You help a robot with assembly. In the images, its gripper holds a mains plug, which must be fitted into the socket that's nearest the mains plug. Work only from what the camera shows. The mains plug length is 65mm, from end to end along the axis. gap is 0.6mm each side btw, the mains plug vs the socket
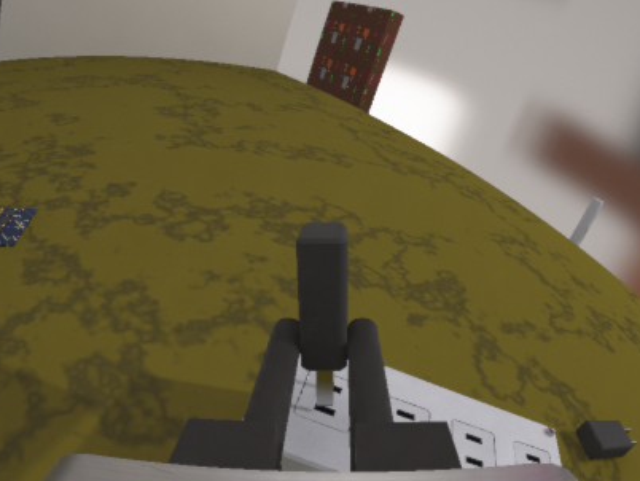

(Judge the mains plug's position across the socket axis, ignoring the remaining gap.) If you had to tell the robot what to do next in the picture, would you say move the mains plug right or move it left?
I'd say move it right.
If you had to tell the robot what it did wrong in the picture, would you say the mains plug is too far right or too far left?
I'd say it's too far left.
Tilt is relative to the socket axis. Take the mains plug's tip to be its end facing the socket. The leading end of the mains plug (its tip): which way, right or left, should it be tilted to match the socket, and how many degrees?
Left, 20°
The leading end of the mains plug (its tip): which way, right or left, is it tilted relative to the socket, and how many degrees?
Right, 20°
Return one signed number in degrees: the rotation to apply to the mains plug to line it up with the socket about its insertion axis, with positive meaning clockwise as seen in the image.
10
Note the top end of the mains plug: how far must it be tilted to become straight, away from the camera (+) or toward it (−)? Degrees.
-9°
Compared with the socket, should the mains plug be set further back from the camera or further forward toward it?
Further back
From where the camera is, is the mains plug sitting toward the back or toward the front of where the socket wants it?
front
